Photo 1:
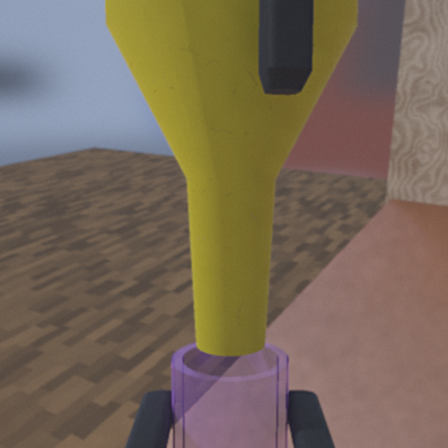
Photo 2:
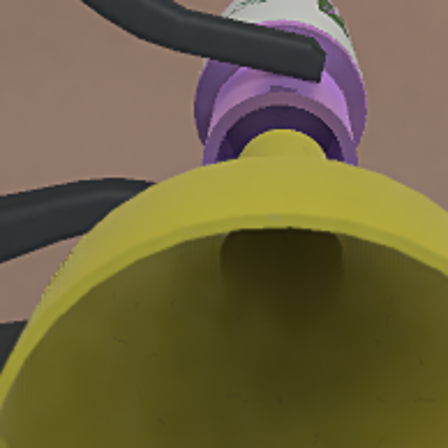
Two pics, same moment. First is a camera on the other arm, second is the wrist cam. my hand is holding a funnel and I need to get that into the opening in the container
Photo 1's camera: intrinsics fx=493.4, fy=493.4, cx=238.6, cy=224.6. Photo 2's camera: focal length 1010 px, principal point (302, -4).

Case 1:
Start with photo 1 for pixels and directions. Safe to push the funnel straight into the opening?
Yes. It's lined up and straight, so slide it straight in.
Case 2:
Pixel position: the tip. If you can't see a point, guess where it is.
(230, 343)
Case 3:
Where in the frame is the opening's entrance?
(230, 357)
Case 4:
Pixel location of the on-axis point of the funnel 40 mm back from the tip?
(231, 79)
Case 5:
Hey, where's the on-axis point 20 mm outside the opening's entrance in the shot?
(230, 229)
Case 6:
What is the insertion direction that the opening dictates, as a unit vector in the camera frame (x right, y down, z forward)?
[0.00, 1.00, 0.10]
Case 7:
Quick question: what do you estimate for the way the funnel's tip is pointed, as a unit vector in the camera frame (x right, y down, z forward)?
[0.00, 0.99, 0.10]
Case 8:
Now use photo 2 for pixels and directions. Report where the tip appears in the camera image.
(282, 174)
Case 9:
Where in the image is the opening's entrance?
(280, 167)
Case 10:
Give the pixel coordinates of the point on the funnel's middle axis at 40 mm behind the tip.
(280, 355)
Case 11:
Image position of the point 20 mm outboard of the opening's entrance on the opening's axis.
(279, 236)
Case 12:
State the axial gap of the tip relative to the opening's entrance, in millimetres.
2.1 mm
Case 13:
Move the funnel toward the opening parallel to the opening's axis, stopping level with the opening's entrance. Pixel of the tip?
(282, 168)
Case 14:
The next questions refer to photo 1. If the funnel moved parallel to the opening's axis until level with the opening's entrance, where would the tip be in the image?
(230, 356)
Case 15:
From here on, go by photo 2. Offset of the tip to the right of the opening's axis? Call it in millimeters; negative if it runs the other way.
0.3
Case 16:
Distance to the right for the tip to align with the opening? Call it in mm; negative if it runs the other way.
-0.3
